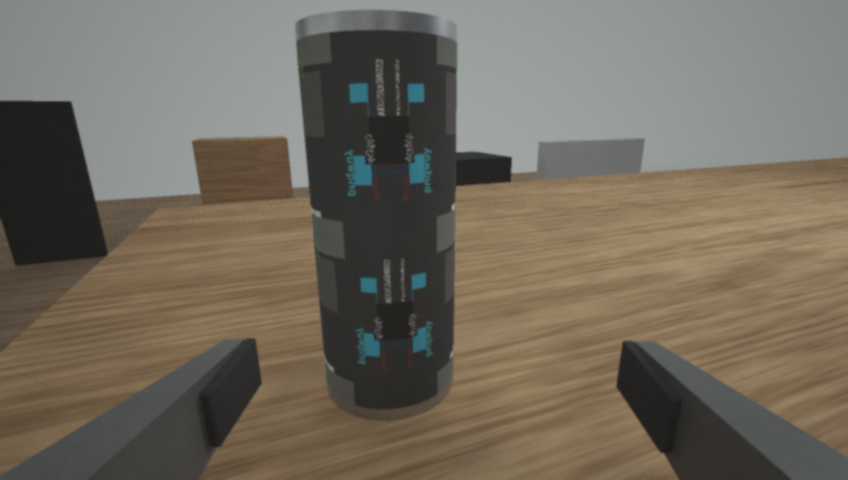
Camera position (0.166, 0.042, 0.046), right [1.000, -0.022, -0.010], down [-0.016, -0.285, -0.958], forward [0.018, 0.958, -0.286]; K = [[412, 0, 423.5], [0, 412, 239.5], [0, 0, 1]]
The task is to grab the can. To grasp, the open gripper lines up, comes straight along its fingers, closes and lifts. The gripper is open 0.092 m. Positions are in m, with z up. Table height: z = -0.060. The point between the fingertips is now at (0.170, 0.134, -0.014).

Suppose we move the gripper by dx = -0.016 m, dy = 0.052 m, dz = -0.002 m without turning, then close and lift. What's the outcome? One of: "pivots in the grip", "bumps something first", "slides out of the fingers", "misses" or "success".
success
